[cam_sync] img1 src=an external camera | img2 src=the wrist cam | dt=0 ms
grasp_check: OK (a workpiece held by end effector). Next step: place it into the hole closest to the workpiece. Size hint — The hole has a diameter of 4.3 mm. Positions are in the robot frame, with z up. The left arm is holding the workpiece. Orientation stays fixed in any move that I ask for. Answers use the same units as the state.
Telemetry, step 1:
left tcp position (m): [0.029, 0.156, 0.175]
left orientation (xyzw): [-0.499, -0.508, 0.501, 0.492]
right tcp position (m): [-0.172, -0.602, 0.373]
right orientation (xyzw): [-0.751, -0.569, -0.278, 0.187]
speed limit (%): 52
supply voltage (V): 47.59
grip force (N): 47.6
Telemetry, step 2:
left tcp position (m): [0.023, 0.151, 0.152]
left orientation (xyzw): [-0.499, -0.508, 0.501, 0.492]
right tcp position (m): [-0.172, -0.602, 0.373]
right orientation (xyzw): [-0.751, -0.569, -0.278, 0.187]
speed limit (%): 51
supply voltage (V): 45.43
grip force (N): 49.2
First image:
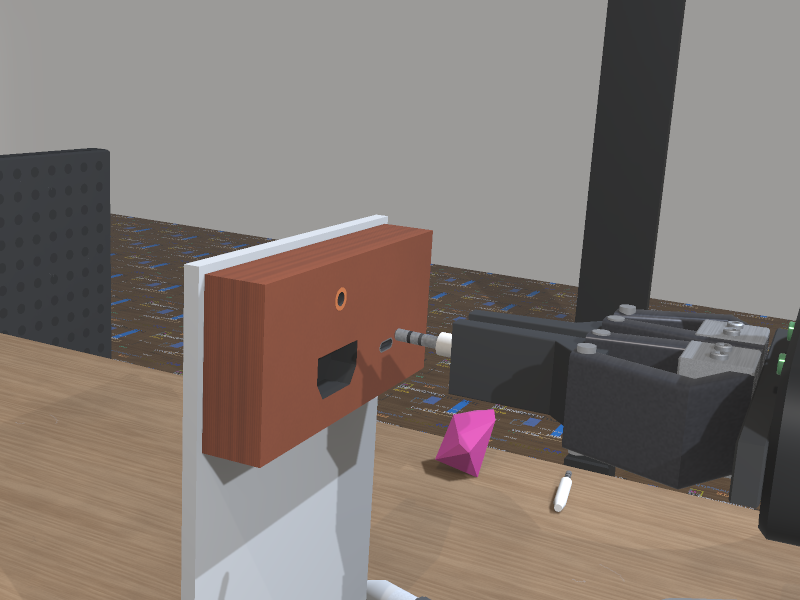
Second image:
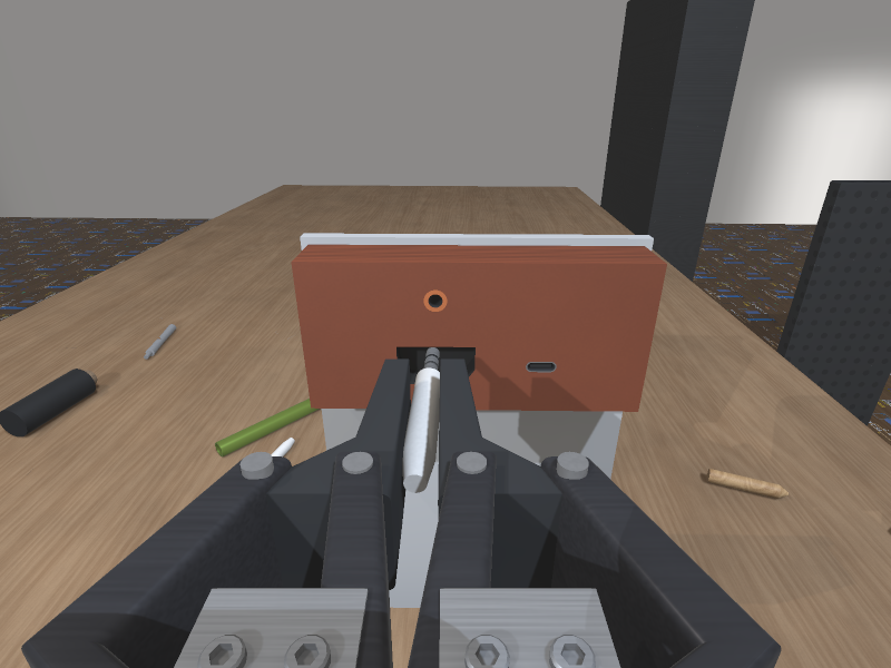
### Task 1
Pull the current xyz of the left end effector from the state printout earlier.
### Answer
[0.023, 0.151, 0.152]
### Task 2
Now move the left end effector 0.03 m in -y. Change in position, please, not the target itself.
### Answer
[0.000, -0.030, 0.000]
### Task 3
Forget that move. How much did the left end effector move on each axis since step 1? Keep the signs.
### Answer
[-0.006, -0.005, -0.023]
